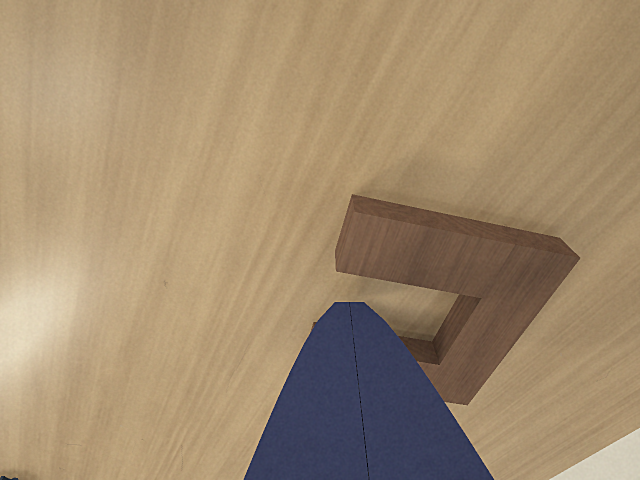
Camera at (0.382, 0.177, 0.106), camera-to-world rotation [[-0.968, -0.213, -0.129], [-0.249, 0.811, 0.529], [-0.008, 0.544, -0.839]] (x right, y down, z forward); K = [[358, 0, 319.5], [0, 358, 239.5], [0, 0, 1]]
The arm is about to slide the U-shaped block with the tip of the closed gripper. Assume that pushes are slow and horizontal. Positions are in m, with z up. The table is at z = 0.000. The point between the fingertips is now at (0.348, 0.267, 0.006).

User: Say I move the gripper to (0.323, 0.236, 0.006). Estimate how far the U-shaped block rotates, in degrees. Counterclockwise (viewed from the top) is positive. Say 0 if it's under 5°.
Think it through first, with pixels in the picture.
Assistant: The push goes from (348, 309) to (444, 257).
In the picture, it goes mostly right.
The center of mass is at (431, 318).
The push's line passes above the center of mass.
Pushing right, above the center of mass, turns it clockwise.
Answer: -19

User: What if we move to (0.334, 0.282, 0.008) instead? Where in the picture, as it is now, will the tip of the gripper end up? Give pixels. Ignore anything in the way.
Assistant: (372, 345)
